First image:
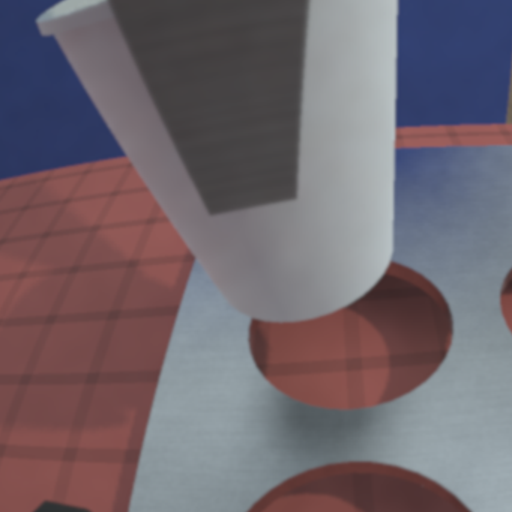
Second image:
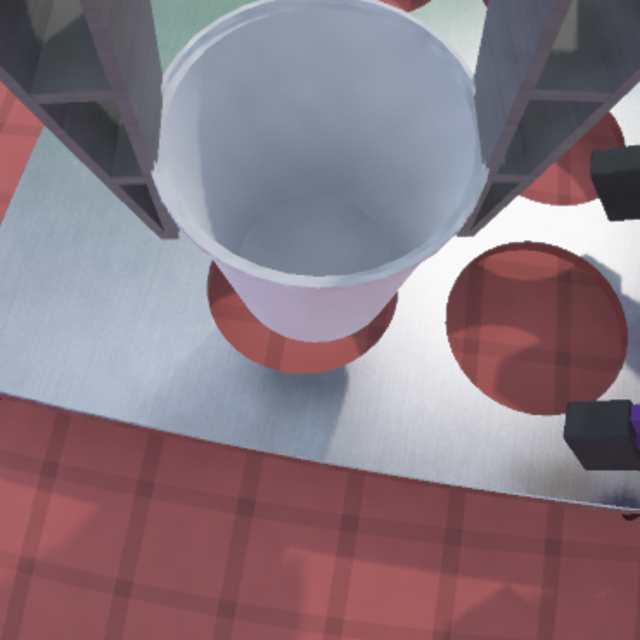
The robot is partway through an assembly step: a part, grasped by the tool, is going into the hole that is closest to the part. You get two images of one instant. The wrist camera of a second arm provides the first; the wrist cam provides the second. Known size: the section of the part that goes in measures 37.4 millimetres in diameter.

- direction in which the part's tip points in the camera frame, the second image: [-0.01, 0.37, 0.93]
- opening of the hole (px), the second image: x=302, y=283
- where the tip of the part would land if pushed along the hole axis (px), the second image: x=314, y=312
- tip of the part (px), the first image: x=303, y=254
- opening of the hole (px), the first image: x=349, y=322

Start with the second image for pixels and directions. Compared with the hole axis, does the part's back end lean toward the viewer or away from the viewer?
toward

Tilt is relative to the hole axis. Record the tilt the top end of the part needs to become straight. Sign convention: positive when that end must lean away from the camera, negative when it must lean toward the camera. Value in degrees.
6°

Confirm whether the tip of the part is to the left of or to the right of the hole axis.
right

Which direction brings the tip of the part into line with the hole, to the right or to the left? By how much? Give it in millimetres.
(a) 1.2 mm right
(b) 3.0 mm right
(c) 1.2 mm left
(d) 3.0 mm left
d
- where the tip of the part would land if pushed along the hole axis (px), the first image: x=317, y=338
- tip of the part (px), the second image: x=315, y=264
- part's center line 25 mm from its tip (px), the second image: x=316, y=219

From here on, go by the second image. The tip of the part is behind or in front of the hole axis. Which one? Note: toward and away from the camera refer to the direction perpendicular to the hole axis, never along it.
in front

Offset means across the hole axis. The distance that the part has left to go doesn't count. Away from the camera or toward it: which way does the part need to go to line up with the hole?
away
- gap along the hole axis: 26.4 mm
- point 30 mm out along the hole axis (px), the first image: x=339, y=225
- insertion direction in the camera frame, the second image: [-0.01, 0.47, 0.88]
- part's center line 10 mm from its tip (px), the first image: x=291, y=216

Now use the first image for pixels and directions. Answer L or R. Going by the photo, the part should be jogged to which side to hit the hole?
R

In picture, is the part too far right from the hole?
No
